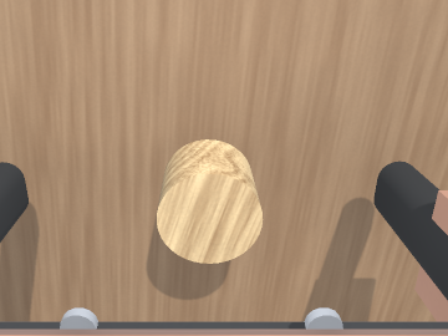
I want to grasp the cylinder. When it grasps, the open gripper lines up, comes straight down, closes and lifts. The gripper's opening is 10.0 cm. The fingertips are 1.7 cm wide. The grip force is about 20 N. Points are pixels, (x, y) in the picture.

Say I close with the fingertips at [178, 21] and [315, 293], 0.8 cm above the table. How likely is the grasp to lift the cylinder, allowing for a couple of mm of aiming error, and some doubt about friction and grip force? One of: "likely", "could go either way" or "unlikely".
could go either way
